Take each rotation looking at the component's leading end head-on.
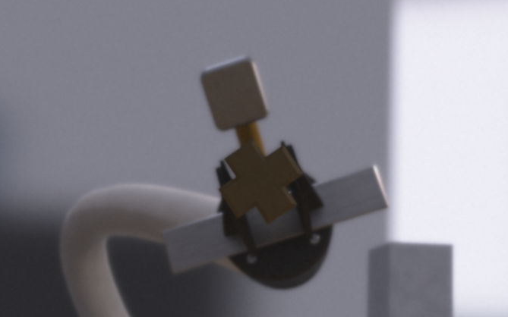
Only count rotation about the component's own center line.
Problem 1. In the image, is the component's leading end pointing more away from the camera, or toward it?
Toward
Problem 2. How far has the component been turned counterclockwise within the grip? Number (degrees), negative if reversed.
17
